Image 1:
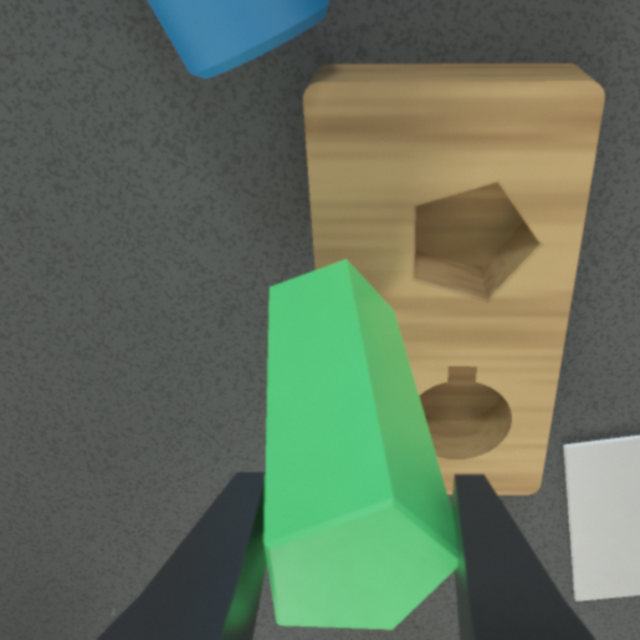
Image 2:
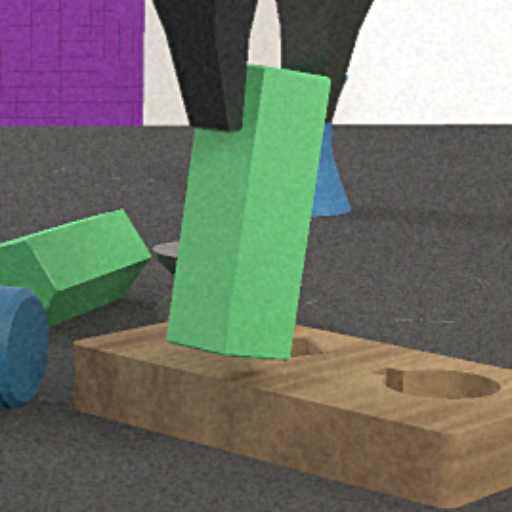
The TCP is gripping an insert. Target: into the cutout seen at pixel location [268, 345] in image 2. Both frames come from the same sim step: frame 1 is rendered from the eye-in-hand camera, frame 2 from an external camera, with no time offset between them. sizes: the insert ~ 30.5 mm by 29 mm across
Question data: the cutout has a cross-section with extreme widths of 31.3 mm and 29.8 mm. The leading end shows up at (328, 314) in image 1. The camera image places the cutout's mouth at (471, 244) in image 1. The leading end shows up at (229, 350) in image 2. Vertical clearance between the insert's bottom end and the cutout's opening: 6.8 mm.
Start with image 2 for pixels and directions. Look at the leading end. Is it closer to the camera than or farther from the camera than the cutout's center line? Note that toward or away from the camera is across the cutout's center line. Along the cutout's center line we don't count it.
Closer
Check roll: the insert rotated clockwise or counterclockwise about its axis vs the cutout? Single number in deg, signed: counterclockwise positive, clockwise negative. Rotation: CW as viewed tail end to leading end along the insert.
0
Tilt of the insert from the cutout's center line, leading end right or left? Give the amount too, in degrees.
6° left
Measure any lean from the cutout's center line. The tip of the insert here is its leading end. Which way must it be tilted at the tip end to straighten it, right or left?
right
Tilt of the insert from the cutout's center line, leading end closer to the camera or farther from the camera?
Closer
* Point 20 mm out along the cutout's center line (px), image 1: (481, 289)
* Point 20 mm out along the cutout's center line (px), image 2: (271, 271)
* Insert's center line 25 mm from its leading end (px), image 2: (243, 249)
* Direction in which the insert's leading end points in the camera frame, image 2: [-0.15, 0.98, 0.16]
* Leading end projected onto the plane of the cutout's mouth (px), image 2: (228, 376)
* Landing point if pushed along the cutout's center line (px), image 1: (330, 299)
